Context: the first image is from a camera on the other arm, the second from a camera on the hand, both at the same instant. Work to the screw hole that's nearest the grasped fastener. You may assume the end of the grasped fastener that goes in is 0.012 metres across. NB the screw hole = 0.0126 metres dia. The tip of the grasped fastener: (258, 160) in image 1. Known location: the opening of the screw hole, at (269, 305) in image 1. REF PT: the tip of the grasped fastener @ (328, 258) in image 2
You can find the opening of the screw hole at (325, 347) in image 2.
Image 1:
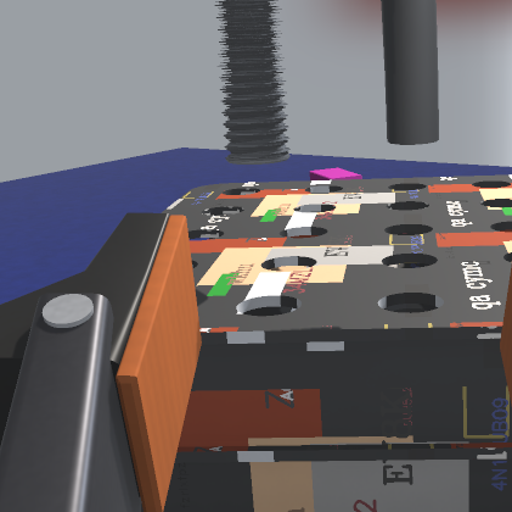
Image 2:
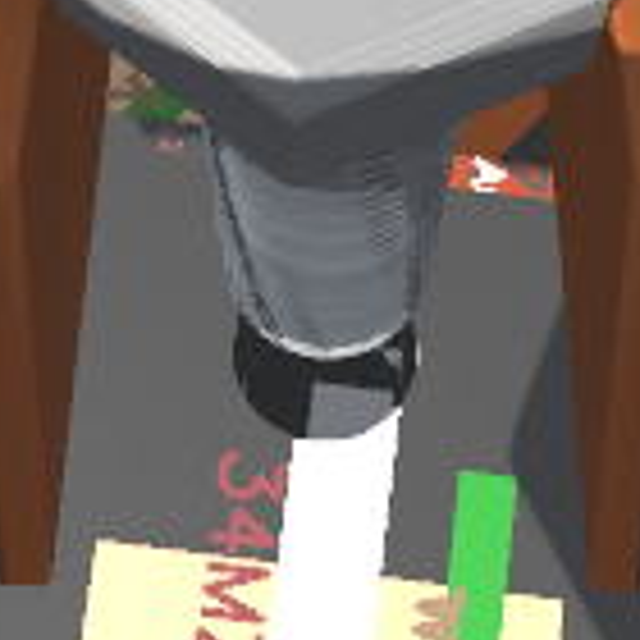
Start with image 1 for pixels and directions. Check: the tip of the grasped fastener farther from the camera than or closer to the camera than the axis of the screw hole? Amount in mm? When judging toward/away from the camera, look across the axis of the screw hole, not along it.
0.0 mm

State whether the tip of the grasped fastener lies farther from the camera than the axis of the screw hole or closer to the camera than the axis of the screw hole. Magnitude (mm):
0.0 mm

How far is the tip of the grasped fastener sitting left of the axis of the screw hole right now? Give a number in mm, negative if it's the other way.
0.0
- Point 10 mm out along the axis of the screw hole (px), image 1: (265, 254)
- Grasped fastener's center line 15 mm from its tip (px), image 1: (252, 74)
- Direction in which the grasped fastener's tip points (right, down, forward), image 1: [0.03, 0.95, 0.30]
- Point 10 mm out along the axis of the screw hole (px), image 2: (326, 319)
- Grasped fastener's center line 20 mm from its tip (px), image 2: (330, 172)
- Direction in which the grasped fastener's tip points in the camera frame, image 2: [-0.02, 0.34, 0.94]
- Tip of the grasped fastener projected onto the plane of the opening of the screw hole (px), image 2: (325, 347)
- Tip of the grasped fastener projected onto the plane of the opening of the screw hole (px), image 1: (269, 305)

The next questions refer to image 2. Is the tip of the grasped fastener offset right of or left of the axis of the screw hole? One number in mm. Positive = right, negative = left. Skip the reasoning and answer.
0.0
